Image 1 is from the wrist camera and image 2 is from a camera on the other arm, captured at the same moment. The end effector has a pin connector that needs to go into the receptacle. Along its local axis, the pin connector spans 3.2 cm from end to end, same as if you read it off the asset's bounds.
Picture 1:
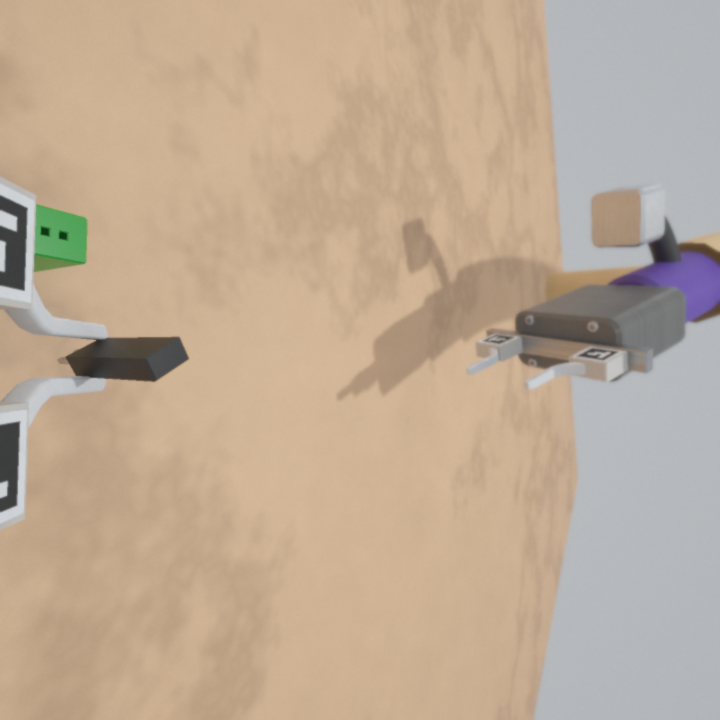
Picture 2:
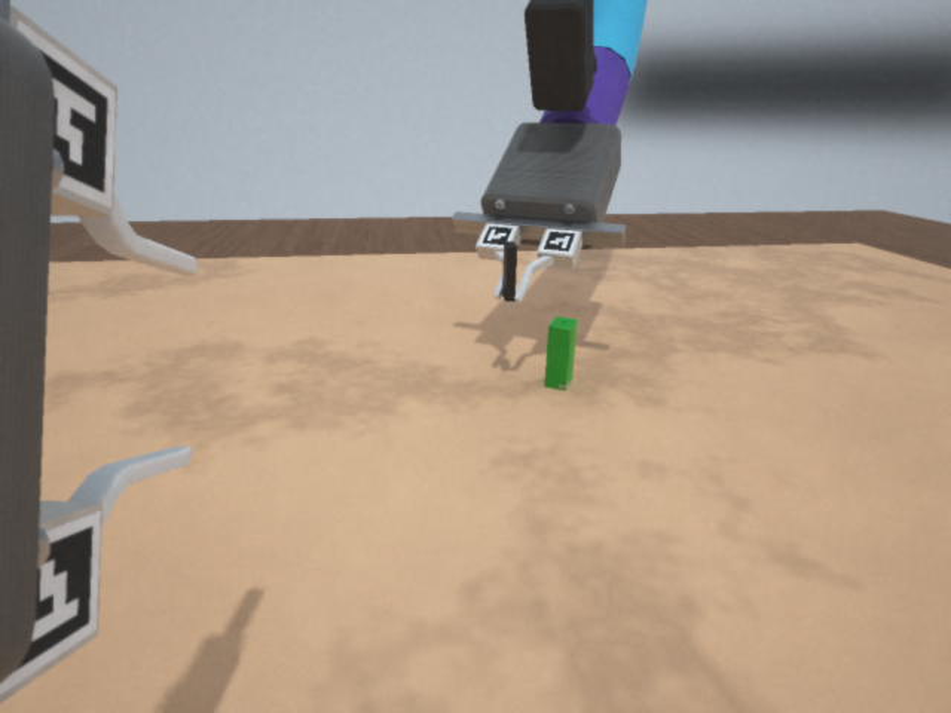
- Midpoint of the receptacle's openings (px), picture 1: x=54, y=233
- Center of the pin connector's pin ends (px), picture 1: x=68, y=356
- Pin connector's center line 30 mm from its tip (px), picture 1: x=160, y=358
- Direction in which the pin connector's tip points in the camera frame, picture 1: [-0.85, -0.01, 0.53]
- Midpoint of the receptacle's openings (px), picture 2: x=563, y=322
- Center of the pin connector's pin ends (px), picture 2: x=508, y=314
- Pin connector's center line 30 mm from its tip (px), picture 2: x=510, y=248
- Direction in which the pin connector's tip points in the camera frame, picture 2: [-0.01, 0.91, 0.41]
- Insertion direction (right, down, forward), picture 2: [-0.01, 0.91, 0.41]
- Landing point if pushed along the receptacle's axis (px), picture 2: x=507, y=316
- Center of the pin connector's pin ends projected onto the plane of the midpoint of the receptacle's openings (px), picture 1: x=65, y=356
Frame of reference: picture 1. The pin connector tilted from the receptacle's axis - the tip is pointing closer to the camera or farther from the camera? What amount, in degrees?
0.0°
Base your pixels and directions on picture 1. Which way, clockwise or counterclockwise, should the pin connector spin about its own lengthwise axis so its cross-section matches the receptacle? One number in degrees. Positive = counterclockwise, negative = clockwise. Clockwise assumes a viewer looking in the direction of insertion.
-30.2
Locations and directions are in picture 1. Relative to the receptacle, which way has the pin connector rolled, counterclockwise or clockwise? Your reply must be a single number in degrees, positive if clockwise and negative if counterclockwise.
-30.2
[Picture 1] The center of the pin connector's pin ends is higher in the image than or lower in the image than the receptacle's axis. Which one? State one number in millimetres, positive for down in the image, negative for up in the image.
25.0
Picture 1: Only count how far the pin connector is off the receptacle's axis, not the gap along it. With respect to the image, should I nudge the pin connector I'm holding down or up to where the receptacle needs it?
up
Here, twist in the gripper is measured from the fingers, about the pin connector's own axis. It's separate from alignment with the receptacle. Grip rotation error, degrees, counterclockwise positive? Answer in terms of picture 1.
+30.2°
